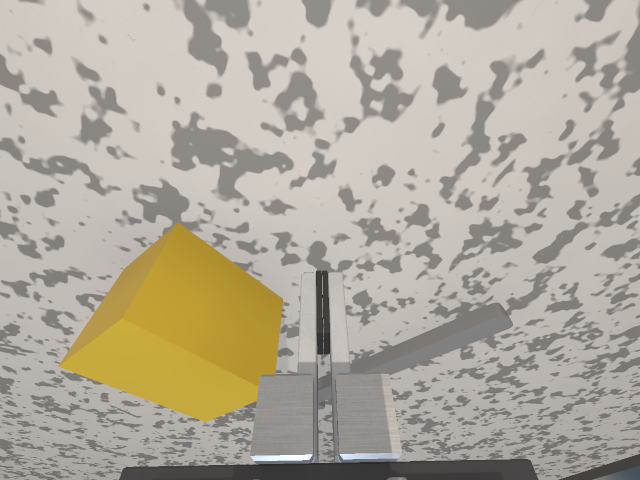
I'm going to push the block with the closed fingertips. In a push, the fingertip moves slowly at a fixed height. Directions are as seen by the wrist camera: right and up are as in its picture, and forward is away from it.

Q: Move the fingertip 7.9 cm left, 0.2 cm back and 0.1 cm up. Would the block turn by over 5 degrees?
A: Yes

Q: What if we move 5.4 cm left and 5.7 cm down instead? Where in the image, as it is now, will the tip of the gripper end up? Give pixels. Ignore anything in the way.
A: [201, 410]

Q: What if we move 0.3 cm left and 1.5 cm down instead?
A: [314, 317]
